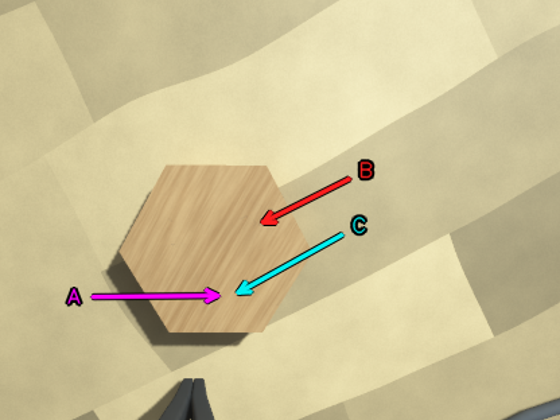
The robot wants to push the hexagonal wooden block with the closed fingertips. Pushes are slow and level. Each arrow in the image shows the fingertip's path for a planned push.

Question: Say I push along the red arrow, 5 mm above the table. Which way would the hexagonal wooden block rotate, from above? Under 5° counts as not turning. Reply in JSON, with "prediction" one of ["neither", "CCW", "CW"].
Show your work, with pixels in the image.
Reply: The push goes from (349, 179) to (263, 222).
In the image, it goes mostly left.
The center of mass is at (216, 250).
The push's line passes through the center of mass.
Pushing left, through the center of mass, slides it with almost no turn.
Answer: {"prediction": "neither"}
